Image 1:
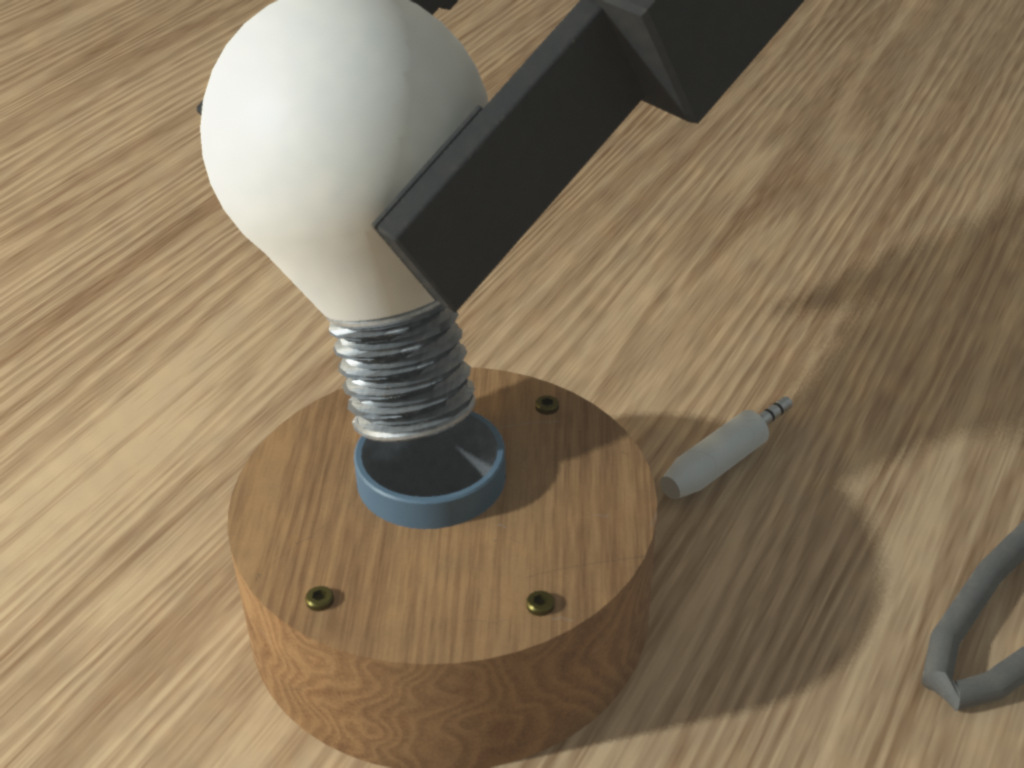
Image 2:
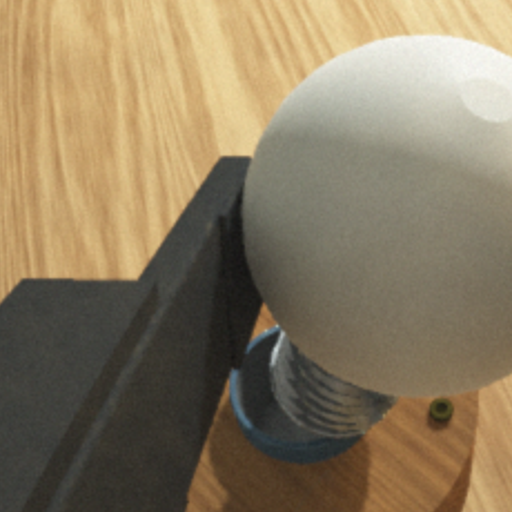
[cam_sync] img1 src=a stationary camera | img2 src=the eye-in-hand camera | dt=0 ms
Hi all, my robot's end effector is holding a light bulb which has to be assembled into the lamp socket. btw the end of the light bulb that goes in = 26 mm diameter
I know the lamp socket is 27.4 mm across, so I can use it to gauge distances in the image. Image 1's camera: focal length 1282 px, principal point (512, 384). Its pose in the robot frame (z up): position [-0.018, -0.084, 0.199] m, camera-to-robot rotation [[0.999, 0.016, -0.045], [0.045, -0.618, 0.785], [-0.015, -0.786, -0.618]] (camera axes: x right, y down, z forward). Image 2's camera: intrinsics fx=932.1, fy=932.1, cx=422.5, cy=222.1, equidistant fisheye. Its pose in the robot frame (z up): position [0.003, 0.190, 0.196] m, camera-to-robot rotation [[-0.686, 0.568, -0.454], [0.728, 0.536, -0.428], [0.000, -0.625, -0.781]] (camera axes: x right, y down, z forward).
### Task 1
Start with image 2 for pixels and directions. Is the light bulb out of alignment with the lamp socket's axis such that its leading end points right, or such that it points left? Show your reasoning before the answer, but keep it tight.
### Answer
Leading end at (331, 381)
50 mm back along its center line: (407, 245)
If it were straight, that would be at (305, 224)
The difference has a component of 95.3 px right
At about 6.44 px/mm, that's 95.3 / 6.44 = 14.8 mm
Its rear end leans asin(14.8 / 50) = 17° that way, so its leading end points left
Answer: left
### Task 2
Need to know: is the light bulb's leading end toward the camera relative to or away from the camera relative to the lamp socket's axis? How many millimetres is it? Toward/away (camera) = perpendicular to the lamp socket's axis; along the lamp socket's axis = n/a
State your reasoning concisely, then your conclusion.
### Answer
Image 2: leading end at (331, 381), lamp socket at (301, 381)
Image 1: leading end at (416, 415), lamp socket at (429, 450)
Let g be the gap along the axis, d the offset away from image 2's camera, and s the offset to the right in image 2
s ≈ 6.0 mm
In image 2 it looks -1.2 mm out along the axis: 0.5 g + 0.87 d - 0.03 s = -1.2
In image 1 it looks 7.2 mm out along the axis: 0.76 g - 0.49 d + 0.44 s = 7.2
Solving: g = 3.8 mm, d = -3.4 mm
Answer: 3.4 mm toward
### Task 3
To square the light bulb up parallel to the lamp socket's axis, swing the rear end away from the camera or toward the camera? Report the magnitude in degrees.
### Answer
7° away
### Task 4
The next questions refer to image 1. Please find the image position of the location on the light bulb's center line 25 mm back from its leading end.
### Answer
(388, 300)
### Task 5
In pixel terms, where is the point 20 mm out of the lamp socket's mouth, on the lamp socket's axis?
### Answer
(423, 371)
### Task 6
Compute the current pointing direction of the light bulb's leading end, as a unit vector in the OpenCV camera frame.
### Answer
[0.19, 0.91, 0.38]
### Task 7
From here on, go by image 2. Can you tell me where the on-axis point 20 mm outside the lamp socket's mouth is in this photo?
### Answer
(289, 329)
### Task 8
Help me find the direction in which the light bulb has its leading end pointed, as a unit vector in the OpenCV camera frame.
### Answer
[-0.31, 0.56, 0.77]
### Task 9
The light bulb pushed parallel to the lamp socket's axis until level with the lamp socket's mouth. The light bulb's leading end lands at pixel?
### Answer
(333, 390)
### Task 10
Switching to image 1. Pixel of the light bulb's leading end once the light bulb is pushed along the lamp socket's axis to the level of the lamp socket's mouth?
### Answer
(417, 430)
